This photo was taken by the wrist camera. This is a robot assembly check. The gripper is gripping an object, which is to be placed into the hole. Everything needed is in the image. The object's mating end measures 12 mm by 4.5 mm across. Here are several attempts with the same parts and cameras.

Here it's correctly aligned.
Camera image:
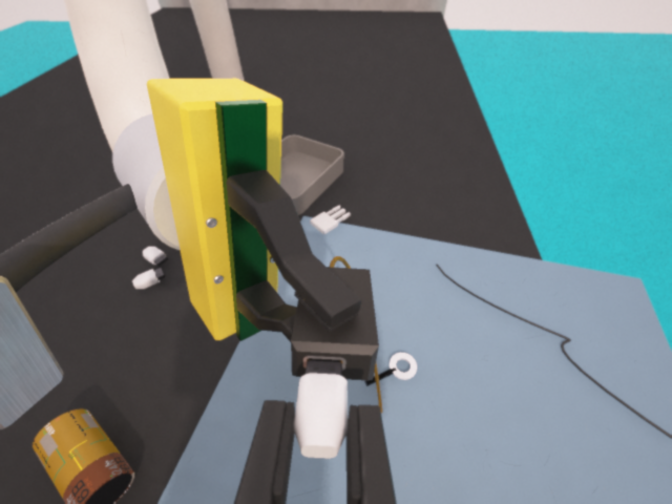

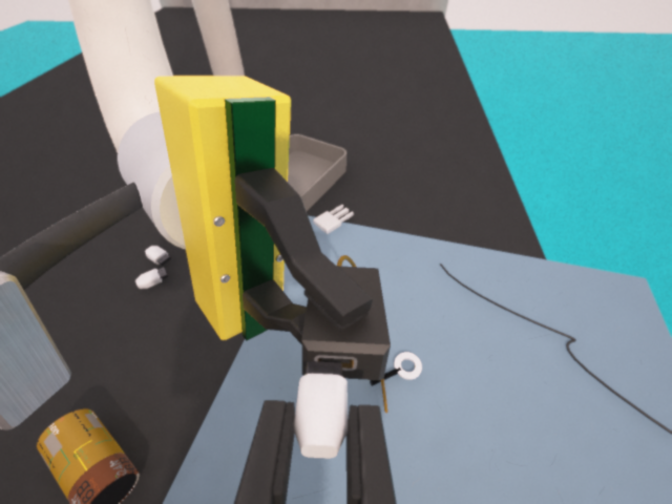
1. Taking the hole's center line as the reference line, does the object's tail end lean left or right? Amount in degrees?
0°
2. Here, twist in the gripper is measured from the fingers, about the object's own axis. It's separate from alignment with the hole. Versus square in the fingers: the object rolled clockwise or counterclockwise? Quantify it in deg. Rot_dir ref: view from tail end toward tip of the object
0°
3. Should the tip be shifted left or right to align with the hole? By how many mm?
right, 3.7 mm
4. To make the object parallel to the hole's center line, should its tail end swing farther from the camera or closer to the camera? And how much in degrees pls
farther, 1°
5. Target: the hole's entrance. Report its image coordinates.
(335,363)
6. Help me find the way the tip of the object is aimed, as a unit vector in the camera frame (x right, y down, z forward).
[0.02, -0.52, 0.85]

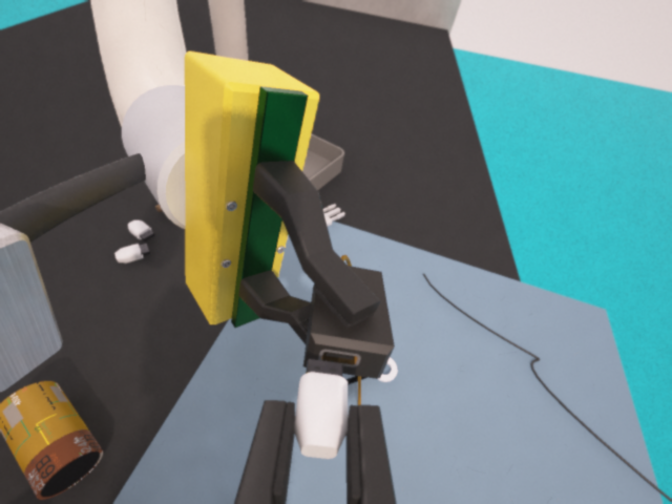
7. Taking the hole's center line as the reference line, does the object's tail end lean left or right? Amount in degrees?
0°
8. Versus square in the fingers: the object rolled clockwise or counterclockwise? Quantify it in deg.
clockwise, 7°
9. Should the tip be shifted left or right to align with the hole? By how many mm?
right, 5.1 mm
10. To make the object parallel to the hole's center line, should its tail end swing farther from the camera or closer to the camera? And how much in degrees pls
0°
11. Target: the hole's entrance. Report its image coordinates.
(339,358)
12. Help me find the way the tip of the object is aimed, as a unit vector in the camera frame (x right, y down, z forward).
[0.02, -0.54, 0.84]

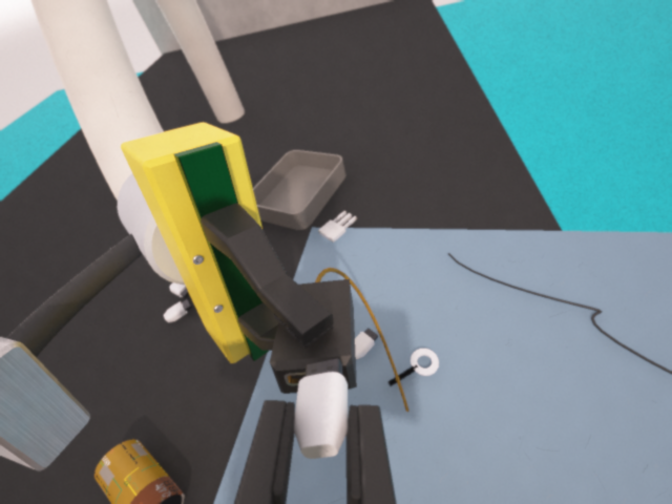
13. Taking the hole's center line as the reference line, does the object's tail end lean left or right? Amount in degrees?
0°
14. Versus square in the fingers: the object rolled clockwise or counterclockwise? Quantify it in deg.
counterclockwise, 21°
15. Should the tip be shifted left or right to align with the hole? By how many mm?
left, 6.4 mm
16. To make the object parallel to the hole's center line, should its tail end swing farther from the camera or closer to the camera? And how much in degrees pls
0°
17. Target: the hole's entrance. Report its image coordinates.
(304,378)
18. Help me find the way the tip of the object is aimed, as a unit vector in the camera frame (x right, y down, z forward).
[0.02, -0.53, 0.84]

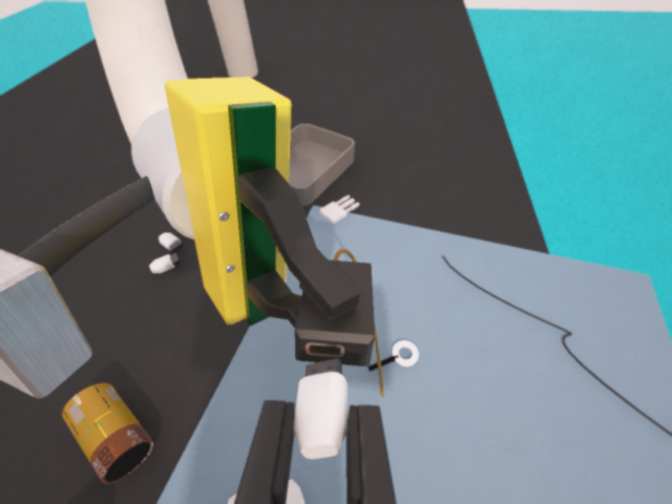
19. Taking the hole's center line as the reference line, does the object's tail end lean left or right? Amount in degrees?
right, 2°
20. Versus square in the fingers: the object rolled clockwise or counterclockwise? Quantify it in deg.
counterclockwise, 21°
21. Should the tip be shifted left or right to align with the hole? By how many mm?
left, 0.3 mm
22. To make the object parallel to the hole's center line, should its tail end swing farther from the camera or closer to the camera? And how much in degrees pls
farther, 3°
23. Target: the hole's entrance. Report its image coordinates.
(324,350)
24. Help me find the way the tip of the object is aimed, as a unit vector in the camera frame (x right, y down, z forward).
[0.02, -0.53, 0.84]

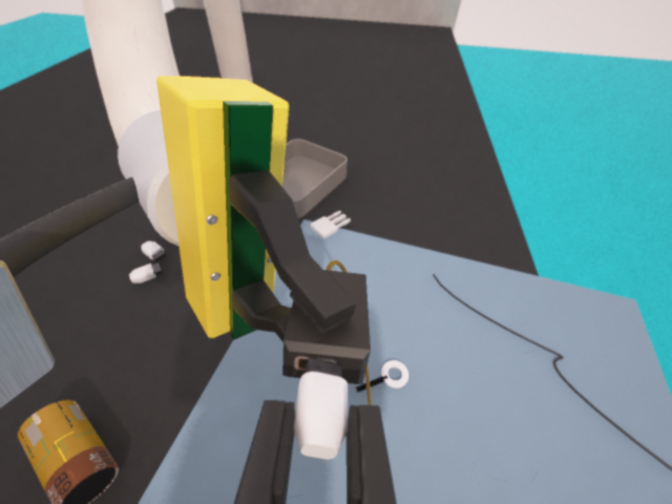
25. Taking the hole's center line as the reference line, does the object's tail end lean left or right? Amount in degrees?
right, 2°
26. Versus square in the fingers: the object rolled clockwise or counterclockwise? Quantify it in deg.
clockwise, 14°
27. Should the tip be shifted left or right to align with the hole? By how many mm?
left, 3.0 mm
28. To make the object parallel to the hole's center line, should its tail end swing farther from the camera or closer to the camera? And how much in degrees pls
closer, 1°
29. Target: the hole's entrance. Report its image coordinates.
(315,364)
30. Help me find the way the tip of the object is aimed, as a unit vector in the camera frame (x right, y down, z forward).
[0.02, -0.53, 0.84]

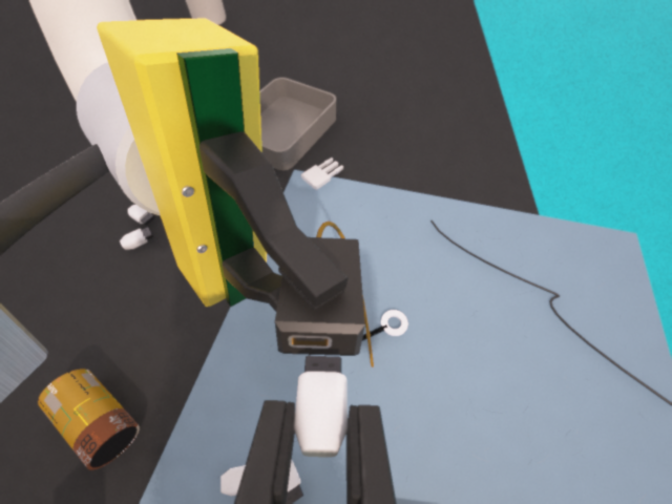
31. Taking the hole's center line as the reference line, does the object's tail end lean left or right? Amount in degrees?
0°
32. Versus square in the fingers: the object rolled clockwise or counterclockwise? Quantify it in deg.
0°
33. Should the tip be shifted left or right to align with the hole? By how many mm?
left, 4.8 mm
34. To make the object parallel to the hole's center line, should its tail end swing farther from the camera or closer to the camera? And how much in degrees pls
0°
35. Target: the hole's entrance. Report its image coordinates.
(310,341)
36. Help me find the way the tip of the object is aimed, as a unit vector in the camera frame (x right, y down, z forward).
[0.01, -0.67, 0.75]

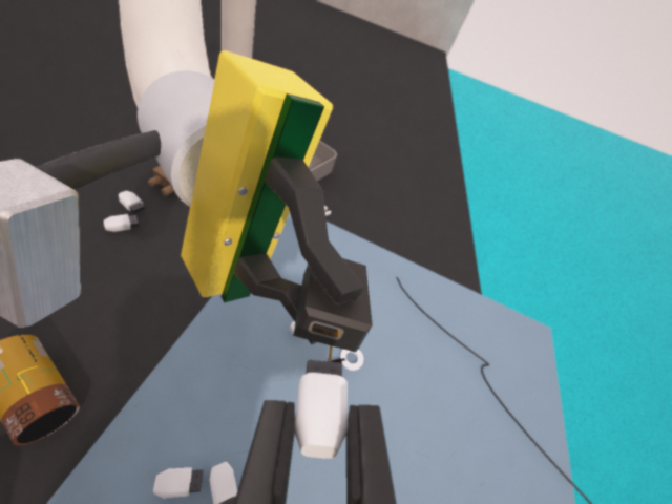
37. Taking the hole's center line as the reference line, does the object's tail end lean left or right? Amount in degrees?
0°
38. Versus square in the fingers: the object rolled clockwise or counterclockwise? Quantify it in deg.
clockwise, 5°
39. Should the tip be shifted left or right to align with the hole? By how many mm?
left, 0.2 mm
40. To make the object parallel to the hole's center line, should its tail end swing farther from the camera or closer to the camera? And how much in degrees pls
0°
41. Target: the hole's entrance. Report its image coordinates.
(326,330)
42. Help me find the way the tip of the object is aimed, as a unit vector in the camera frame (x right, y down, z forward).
[0.02, -0.53, 0.84]
